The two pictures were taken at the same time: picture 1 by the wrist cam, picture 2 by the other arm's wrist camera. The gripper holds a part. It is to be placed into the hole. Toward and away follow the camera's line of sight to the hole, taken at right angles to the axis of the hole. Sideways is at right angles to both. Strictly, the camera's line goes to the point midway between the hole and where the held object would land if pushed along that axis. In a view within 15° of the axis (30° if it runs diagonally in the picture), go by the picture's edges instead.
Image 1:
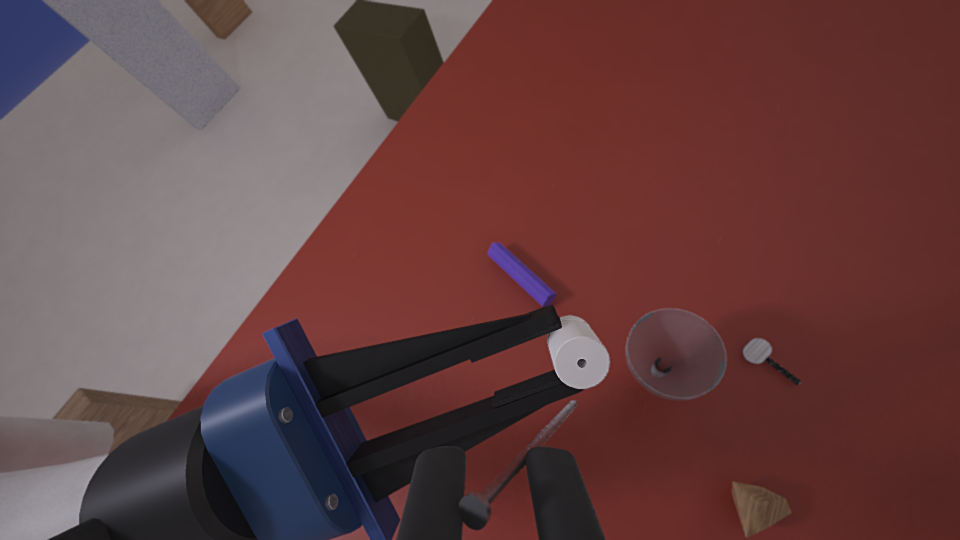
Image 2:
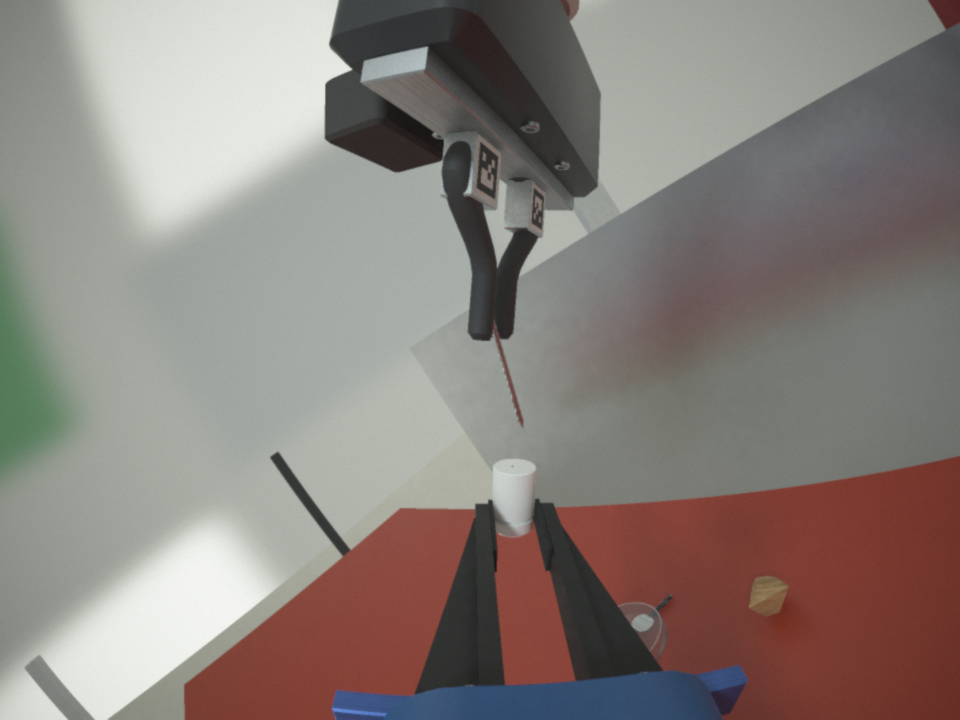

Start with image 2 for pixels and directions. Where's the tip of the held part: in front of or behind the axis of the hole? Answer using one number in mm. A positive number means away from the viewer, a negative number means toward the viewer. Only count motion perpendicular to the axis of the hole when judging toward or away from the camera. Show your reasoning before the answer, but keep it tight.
Image 2: leading end at (522, 428), hole at (514, 466)
Image 1: leading end at (576, 401), hole at (582, 363)
Let g be the gap along the axis, d the offset away from image 2's camera, and s the offset to the right in image 2
s ≈ 2.2 mm
In image 2 it looks 13.0 mm out along the axis: 0.92 g + 0.38 d = 13.0
In image 1 it looks -5.2 mm across the axis (right is positive): 0.99 d - 0.15 s = -5.2
Solving: g = 16.2 mm, d = -4.9 mm
Final answer: -4.9
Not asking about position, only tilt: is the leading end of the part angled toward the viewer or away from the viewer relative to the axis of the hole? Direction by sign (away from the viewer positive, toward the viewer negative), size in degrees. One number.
20
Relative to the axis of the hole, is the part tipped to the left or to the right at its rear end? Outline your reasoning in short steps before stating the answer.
Leading end at (522, 428)
30 mm back along its center line: (500, 352)
If it were straight, that would be at (525, 339)
The difference has a component of 24.2 px to the left
At about 3.16 px/mm, that's 24.2 / 3.16 = 7.7 mm
Its rear end leans asin(7.7 / 30) = 15° that way, so its leading end points to the right
Final answer: Left
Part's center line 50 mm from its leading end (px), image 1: (478, 506)
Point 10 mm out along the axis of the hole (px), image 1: (588, 377)
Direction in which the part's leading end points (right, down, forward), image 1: [0.46, 0.02, 0.89]
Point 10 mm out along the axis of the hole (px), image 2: (515, 440)
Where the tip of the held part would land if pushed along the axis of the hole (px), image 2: (521, 471)
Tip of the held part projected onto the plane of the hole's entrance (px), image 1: (567, 375)
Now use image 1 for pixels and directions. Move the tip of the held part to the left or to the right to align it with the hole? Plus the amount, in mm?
Right, 5.1 mm
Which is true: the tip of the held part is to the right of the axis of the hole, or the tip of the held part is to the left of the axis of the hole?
Left
